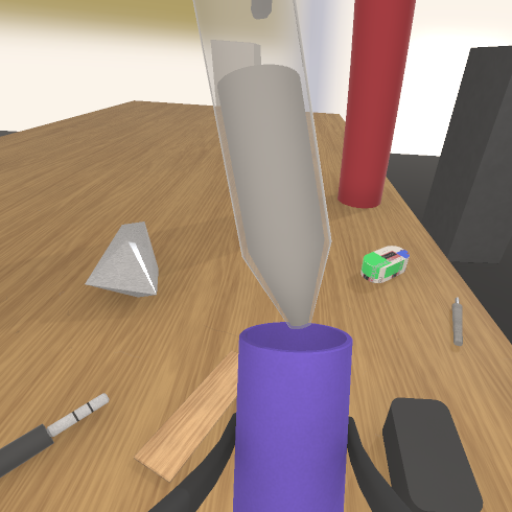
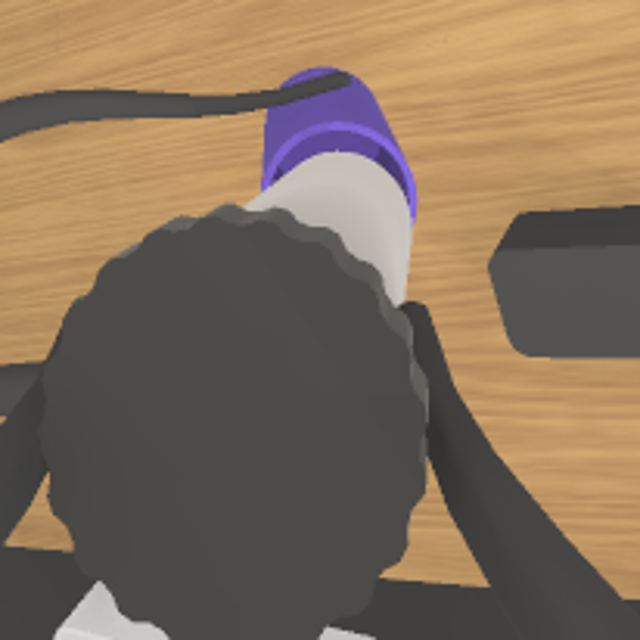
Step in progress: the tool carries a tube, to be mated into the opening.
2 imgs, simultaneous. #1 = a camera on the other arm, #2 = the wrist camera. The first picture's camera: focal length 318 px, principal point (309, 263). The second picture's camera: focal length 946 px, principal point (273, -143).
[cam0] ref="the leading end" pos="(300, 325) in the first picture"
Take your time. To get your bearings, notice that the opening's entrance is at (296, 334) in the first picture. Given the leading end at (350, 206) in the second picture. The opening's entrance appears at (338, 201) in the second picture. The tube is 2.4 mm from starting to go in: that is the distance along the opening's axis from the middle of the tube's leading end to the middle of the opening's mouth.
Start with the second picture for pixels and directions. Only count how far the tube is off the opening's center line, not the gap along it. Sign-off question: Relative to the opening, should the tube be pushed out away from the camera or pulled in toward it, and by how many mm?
In toward the camera, 0.8 mm
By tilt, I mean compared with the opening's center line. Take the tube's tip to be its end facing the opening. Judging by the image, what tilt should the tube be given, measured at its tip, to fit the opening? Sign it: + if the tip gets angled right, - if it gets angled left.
-7°
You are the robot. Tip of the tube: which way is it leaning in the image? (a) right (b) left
a
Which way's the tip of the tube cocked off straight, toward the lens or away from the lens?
Away
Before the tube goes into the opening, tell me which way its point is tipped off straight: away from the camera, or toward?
Away
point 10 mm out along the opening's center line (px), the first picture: (297, 301)
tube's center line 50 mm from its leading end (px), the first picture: (271, 158)
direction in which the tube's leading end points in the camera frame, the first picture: [0.16, 0.98, 0.15]
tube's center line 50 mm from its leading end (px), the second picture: (325, 252)
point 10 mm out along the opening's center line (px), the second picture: (342, 217)
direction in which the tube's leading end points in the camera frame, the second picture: [0.16, 0.21, 0.96]
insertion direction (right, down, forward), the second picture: [0.00, 0.05, 1.00]
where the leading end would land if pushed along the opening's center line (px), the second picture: (349, 203)
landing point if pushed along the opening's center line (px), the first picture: (299, 332)
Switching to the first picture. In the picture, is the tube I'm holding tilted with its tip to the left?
No
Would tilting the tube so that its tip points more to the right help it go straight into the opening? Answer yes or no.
no
